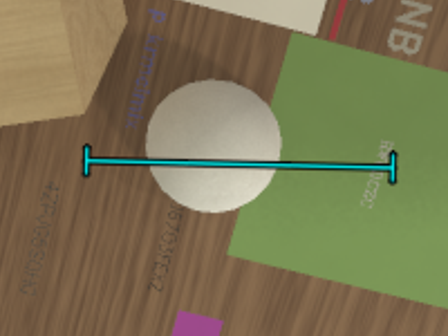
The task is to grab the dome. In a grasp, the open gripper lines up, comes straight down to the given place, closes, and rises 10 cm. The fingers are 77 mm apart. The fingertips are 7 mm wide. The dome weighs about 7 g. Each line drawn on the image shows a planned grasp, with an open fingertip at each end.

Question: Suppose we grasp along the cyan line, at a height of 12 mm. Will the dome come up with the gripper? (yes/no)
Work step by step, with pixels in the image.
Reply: Open fingertips: [86, 160] and [392, 167]
Way in: clear.
The fingers overlap it by 6 mm from their tips.
They meet a corner or a slope.
That's too steep for friction to hold.
Answer: no
